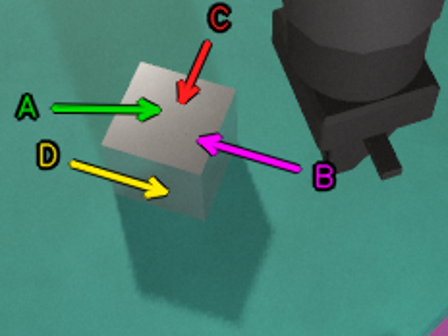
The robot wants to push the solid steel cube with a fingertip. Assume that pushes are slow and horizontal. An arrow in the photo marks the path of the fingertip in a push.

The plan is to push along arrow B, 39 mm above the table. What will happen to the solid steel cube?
It slides along with almost no turn.
